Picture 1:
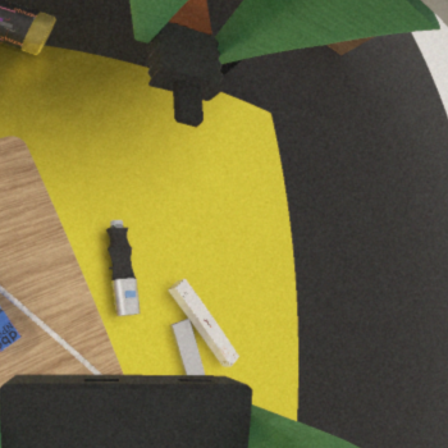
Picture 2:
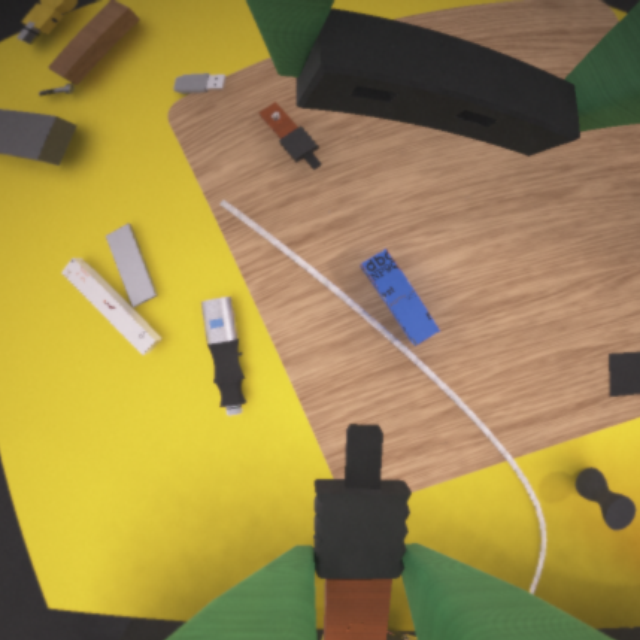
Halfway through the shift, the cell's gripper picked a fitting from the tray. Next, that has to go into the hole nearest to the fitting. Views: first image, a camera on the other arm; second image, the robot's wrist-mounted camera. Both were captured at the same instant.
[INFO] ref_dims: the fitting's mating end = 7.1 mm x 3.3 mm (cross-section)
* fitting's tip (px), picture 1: (189, 123)
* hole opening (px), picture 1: (195, 380)
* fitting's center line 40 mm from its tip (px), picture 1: (180, 18)
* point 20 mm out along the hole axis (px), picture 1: (197, 297)
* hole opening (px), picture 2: (374, 94)
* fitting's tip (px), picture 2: (364, 425)
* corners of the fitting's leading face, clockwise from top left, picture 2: (349, 423), (378, 424), (380, 427), (350, 426)
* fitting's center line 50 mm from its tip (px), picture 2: (353, 633)
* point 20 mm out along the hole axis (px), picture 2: (376, 182)
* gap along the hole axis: 68.1 mm
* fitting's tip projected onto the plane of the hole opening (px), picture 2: (363, 101)
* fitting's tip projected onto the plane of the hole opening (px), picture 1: (194, 378)
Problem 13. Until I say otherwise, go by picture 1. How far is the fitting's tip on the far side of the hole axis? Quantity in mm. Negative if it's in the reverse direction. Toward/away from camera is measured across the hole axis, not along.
+3.6
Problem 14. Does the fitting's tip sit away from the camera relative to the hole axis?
yes
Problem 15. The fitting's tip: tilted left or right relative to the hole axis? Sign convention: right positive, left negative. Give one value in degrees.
-1
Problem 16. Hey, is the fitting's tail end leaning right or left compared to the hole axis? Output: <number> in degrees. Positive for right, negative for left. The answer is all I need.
+1
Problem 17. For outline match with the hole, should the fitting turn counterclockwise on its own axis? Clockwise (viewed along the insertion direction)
no
